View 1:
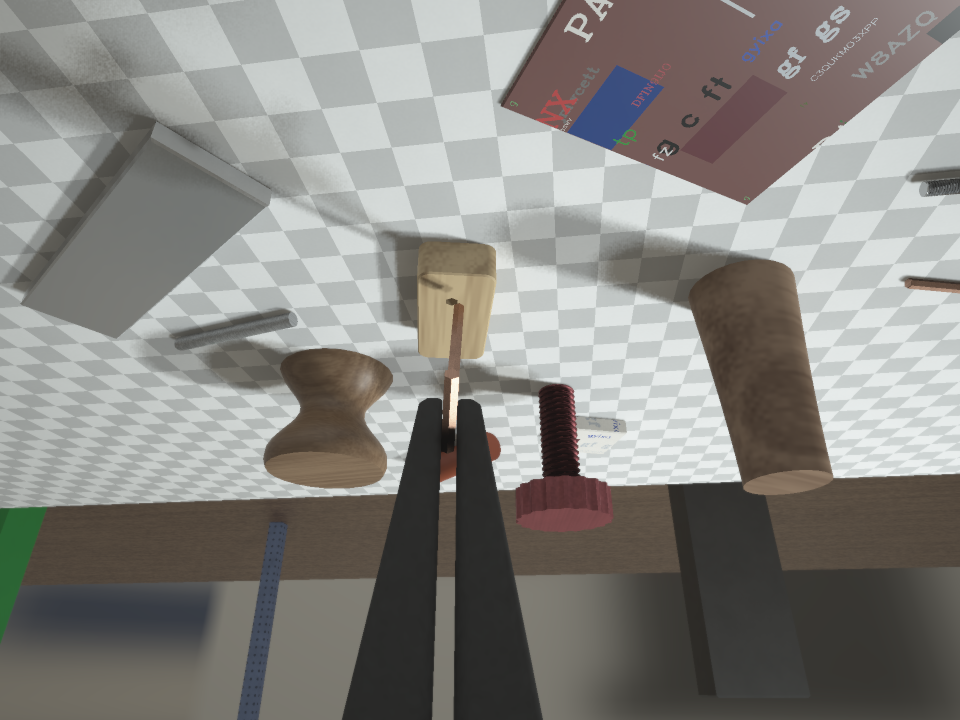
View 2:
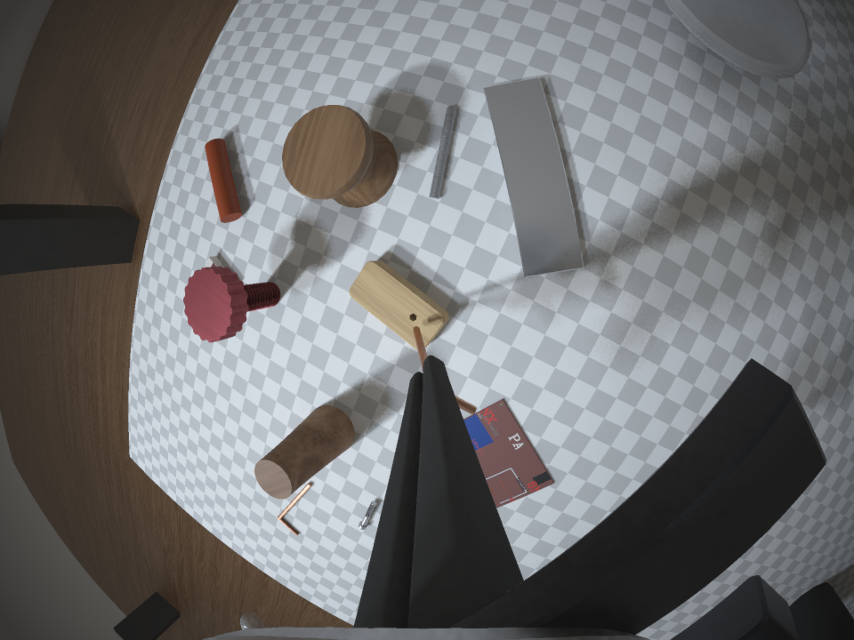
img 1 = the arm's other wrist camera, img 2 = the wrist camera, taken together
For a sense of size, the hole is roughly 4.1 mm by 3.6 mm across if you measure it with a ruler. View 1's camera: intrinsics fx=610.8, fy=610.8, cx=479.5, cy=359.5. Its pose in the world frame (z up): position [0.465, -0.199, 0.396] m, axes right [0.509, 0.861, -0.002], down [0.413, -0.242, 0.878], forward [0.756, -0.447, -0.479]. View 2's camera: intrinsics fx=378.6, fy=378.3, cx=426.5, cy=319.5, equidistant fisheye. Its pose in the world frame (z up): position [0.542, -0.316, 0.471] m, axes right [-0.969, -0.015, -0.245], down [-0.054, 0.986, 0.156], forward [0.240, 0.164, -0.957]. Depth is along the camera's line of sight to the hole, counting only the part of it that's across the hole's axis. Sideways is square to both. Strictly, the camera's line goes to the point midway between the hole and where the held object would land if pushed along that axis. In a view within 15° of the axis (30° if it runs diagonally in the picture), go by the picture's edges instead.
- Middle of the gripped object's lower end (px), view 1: [459, 307]
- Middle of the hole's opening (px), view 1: [451, 301]
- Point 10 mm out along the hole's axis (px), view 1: [450, 329]
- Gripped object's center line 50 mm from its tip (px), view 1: [449, 424]
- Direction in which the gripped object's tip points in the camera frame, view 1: [0.02, -0.60, 0.80]
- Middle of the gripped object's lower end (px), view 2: [416, 329]
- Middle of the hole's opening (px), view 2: [413, 317]
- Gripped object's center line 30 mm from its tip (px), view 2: [423, 356]
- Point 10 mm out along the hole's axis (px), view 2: [407, 320]
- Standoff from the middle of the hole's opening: 5.5 mm
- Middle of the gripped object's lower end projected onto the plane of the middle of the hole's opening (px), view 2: [419, 327]
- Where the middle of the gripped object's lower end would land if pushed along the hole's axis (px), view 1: [459, 292]

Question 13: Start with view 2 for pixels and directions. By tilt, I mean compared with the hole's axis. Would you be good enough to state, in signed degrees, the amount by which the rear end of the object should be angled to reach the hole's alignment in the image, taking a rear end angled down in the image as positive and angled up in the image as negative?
-21°

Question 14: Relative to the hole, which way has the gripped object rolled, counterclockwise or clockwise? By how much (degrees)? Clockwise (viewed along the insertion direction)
Unclear from this view: somewhere between 16° clockwise and 16° counterclockwise. A closer look or another angle would help.

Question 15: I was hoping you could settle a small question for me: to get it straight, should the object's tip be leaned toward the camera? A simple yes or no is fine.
Yes

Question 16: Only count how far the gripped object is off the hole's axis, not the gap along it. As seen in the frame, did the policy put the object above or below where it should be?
Below

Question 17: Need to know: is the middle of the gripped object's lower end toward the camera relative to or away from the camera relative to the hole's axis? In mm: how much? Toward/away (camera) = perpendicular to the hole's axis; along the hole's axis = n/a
Toward, 0.1 mm
